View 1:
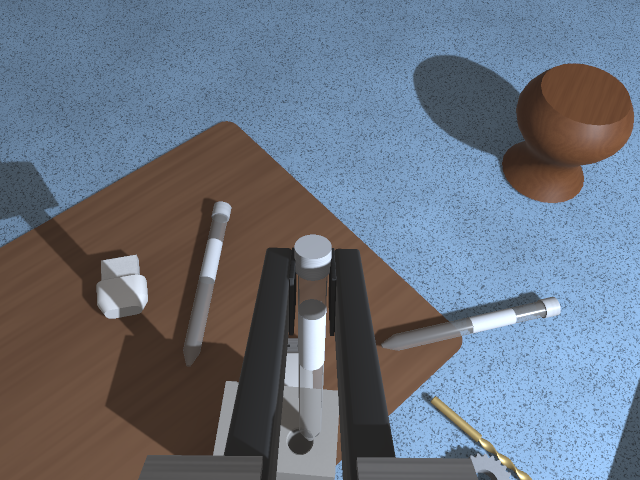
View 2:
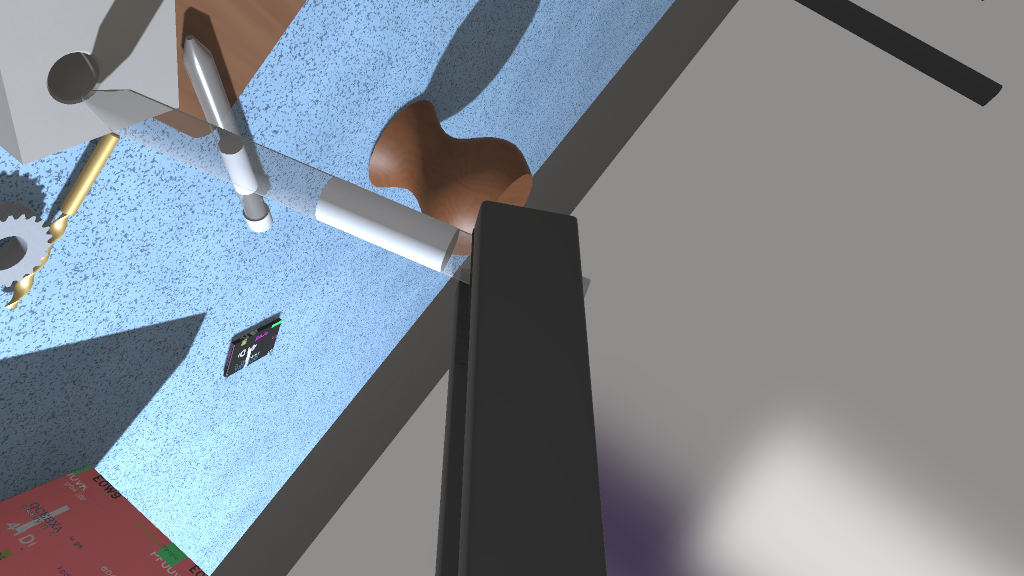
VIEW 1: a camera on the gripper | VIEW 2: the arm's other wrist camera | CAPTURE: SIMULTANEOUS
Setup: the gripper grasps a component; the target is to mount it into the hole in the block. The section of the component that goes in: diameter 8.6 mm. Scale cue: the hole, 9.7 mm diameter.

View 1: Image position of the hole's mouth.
x=299, y=440

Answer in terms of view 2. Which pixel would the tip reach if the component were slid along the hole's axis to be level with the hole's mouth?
x=84, y=94

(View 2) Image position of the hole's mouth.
x=76, y=78

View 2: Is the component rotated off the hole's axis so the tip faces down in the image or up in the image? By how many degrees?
Down, 14°

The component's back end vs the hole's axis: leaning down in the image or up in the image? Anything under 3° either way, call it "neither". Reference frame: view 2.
Up

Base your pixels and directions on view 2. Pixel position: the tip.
x=85, y=95

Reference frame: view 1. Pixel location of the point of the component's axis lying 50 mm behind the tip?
x=311, y=357

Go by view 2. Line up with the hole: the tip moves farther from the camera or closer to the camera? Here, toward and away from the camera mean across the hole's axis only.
Closer

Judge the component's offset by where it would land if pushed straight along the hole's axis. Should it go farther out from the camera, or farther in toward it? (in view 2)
Farther in toward the camera, 4 mm.

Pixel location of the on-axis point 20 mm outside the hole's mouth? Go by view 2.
x=151, y=137

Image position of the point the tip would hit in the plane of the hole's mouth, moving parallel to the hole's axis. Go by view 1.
x=310, y=438

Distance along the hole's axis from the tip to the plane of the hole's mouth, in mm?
0 mm

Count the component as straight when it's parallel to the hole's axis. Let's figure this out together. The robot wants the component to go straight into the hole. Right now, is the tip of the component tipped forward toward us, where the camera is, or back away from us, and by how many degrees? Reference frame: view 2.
Forward toward us, 8 degrees.

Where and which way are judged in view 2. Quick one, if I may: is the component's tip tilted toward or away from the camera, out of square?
Toward

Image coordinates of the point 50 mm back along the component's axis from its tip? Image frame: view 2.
x=331, y=200

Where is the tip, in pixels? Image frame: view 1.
x=310, y=438

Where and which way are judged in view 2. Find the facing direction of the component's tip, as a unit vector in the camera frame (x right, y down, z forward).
[-0.92, -0.39, 0.03]

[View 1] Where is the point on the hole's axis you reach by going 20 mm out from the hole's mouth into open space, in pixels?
x=300, y=426

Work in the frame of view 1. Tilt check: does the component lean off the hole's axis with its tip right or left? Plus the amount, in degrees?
Right, 1°

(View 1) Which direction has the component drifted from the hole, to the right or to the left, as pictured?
It has drifted to the right.

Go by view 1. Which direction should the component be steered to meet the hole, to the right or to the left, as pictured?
It should be steered to the left.

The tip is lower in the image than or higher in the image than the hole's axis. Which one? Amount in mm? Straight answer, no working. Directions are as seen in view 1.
Higher, 1 mm

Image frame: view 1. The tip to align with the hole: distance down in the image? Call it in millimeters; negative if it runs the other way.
1
